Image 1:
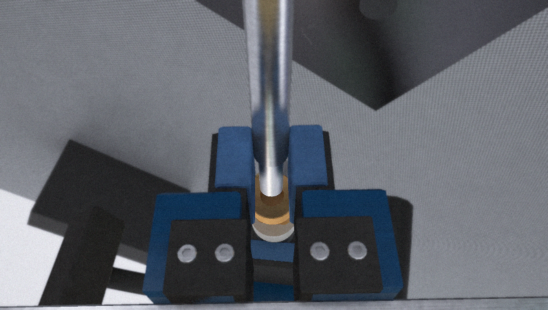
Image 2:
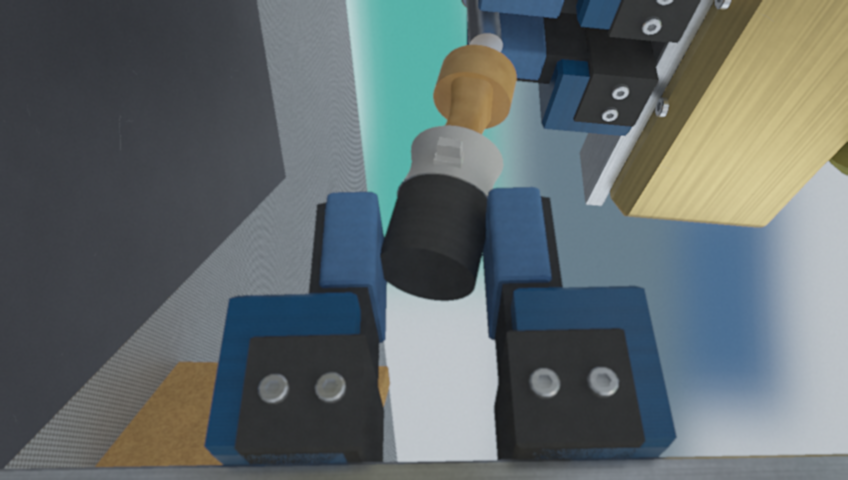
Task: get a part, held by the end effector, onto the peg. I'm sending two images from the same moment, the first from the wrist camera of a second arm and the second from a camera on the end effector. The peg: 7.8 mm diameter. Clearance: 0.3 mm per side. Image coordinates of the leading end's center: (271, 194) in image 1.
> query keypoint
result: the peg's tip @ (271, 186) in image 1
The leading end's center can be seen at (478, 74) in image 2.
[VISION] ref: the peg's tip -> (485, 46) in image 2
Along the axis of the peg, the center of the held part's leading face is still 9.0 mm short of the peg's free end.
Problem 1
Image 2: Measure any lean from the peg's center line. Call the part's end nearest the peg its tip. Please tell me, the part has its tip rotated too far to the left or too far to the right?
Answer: Too far to the right.
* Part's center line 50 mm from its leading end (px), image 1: (274, 226)
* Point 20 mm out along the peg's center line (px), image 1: (271, 214)
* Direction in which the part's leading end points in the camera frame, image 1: [-0.03, -0.38, -0.93]
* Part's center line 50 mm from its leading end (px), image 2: (429, 260)
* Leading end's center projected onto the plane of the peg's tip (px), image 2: (476, 46)
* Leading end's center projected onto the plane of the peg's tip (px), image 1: (271, 180)
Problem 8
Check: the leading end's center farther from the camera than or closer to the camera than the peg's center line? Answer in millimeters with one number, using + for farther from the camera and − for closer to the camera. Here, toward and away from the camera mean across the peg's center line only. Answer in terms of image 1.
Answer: 2.1
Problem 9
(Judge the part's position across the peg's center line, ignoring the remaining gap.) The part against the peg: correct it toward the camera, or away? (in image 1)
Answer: toward the camera
